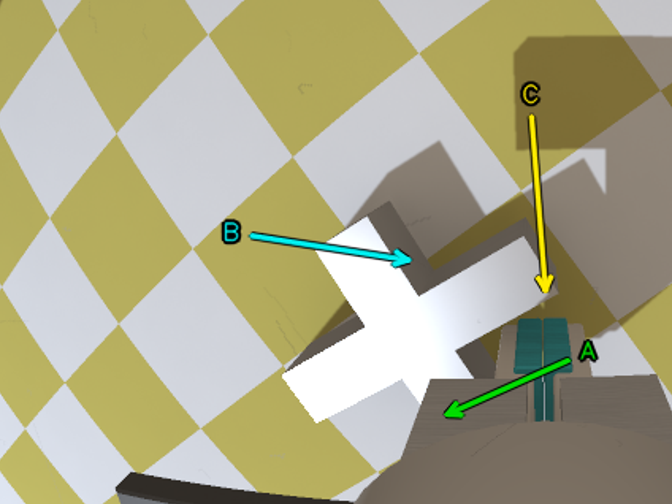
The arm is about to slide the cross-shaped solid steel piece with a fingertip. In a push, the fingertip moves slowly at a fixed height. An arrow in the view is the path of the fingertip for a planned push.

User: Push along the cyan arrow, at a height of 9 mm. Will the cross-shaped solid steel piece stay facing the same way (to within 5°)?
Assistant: No.
